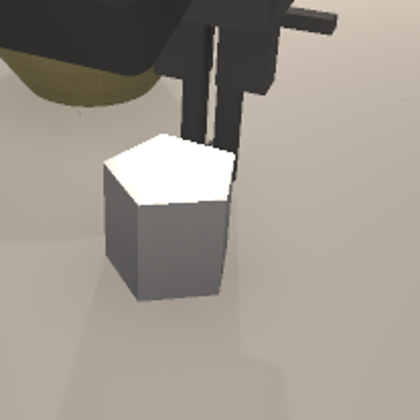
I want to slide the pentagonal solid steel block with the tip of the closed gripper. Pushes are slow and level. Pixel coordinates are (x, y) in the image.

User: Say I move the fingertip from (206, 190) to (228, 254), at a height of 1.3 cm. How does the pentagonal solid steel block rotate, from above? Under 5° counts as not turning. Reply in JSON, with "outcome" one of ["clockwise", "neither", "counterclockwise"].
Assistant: {"outcome": "clockwise"}
